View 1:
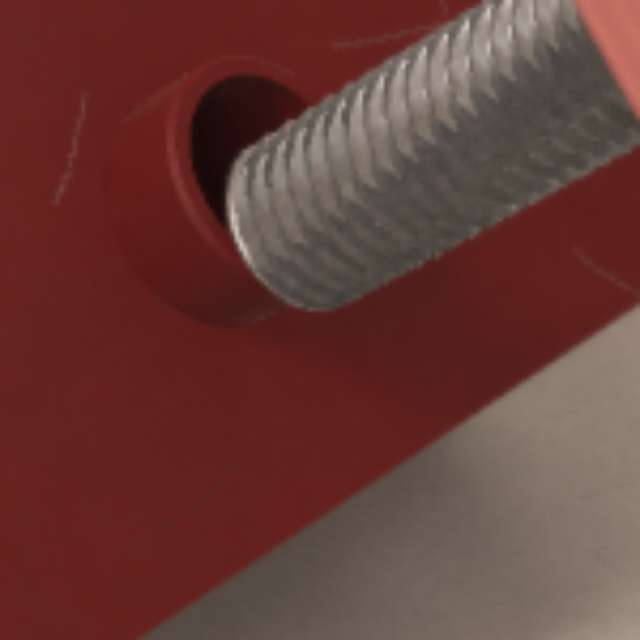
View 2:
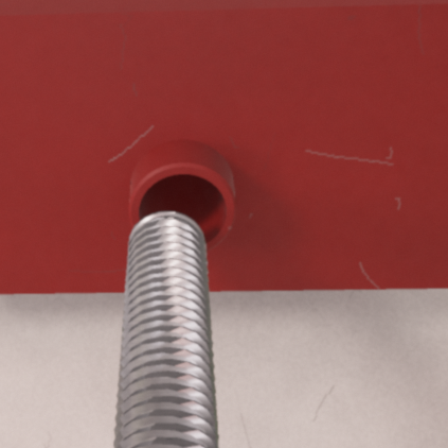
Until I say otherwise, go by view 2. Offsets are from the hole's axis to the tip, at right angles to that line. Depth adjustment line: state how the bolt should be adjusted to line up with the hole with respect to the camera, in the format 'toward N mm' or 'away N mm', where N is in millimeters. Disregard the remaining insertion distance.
toward 4.1 mm

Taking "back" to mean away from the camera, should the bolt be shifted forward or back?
forward

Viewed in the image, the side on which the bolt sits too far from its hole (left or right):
Left

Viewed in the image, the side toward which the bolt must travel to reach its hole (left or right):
Right

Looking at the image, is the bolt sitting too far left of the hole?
Yes
